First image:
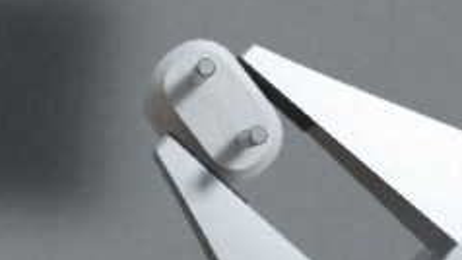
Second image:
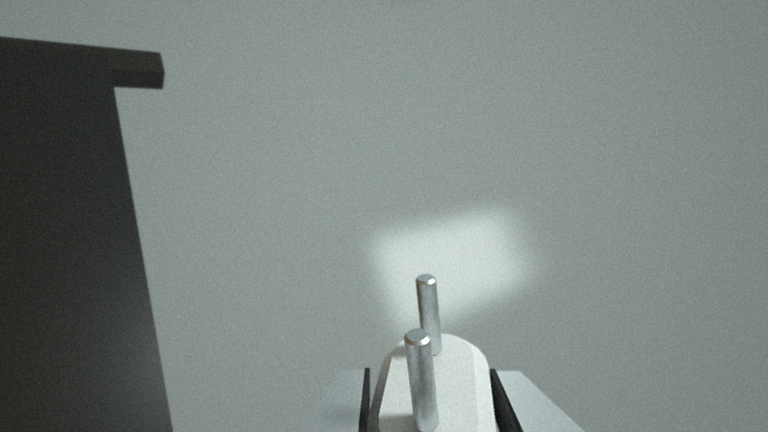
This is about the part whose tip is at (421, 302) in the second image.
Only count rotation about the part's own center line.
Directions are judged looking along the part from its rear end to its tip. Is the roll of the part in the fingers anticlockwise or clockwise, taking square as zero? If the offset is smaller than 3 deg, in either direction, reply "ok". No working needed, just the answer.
anticlockwise
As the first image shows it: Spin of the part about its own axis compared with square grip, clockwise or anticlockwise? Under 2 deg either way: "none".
clockwise
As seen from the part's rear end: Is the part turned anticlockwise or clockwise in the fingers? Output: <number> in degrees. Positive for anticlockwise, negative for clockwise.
+9
